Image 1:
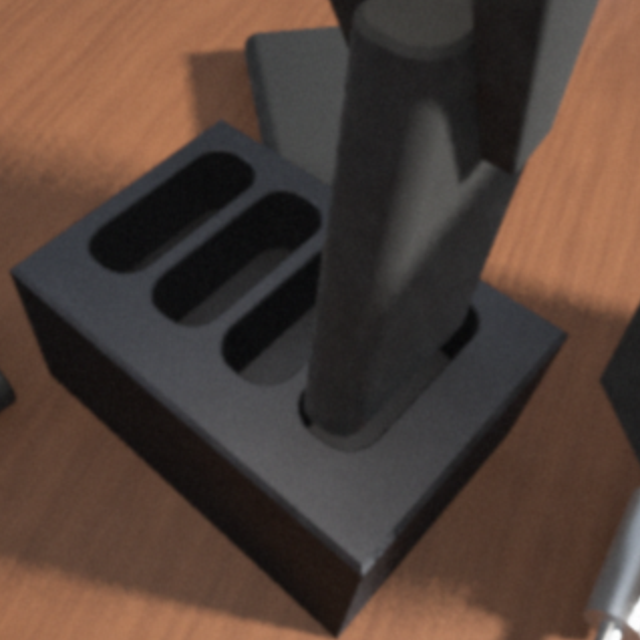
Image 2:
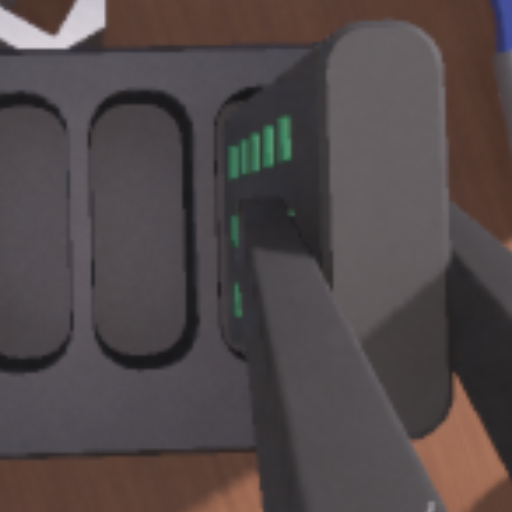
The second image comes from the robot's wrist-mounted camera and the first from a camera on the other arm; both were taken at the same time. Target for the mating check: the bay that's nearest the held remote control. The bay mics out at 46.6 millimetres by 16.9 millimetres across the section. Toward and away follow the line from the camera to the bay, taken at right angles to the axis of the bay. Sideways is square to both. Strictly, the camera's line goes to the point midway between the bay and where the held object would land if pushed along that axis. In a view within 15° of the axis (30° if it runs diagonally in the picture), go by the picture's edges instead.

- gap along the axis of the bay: 0.2 mm
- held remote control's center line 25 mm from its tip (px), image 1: (407, 282)
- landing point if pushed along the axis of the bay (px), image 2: (262, 230)
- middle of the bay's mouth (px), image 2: (268, 225)
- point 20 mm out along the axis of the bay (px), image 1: (409, 301)
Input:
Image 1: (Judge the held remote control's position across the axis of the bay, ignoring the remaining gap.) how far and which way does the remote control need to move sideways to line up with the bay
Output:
1.3 mm right
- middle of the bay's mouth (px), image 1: (391, 360)
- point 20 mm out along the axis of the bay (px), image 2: (288, 225)
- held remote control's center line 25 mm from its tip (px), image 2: (287, 230)
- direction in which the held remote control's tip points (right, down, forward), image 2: [-0.03, 0.03, 1.00]
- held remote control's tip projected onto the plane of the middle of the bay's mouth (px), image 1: (385, 360)
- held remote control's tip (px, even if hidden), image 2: (262, 230)
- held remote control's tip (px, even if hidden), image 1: (385, 359)
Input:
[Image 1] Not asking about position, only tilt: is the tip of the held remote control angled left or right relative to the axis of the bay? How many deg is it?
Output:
0 degrees
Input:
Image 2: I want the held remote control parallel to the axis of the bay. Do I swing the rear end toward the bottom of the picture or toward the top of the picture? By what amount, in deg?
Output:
0 degrees
